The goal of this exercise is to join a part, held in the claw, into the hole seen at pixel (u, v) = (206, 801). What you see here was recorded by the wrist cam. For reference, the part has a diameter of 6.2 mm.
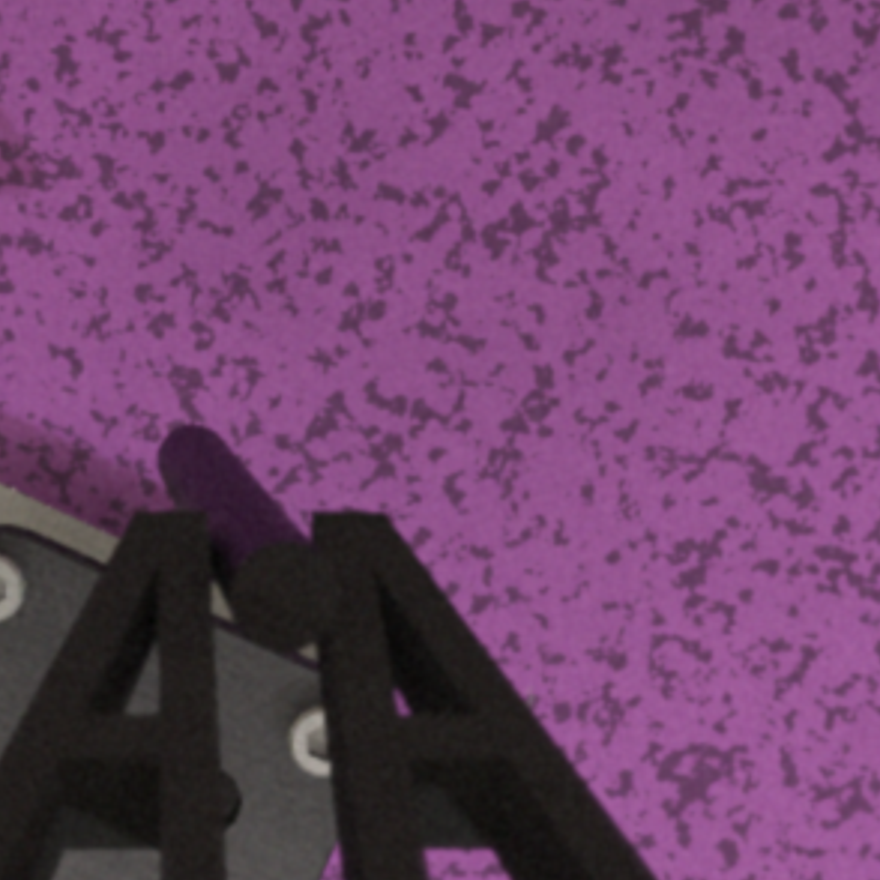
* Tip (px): (192, 460)
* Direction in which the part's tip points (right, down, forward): [-0.07, 0.01, 1.00]
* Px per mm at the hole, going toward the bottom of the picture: 10.9
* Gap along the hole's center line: 12 mm
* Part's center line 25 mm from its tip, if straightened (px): (202, 513)
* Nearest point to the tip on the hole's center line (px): (211, 850)

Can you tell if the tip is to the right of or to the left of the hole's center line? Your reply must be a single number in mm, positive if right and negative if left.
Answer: -2

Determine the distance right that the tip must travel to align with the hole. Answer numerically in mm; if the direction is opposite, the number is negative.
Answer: 2

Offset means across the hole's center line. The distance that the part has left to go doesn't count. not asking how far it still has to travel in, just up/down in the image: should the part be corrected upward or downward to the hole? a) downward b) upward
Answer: a

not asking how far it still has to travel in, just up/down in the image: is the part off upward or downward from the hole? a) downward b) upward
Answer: b

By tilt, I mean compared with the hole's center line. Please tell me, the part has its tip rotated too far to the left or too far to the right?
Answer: Too far to the left.

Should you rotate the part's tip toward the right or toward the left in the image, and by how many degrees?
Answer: Toward the right, 4°
